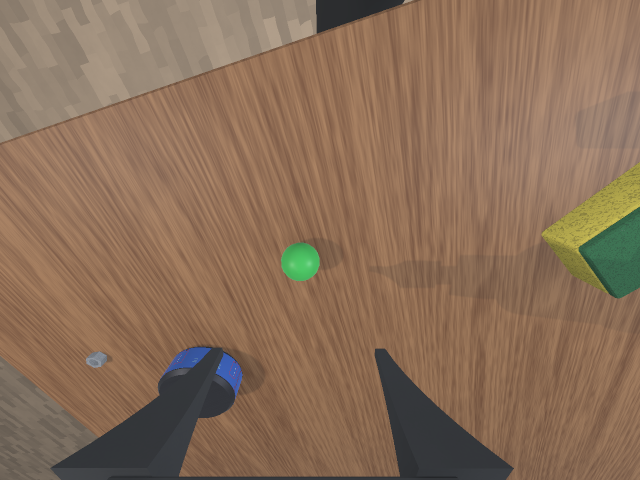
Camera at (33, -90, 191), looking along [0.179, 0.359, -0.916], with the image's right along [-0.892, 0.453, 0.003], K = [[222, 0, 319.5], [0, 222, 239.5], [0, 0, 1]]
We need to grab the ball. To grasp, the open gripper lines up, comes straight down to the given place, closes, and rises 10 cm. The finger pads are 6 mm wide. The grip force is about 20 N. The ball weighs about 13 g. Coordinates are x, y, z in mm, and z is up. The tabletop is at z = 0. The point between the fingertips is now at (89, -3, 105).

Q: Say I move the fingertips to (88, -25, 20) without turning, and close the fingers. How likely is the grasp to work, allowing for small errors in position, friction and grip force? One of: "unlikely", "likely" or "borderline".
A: unlikely
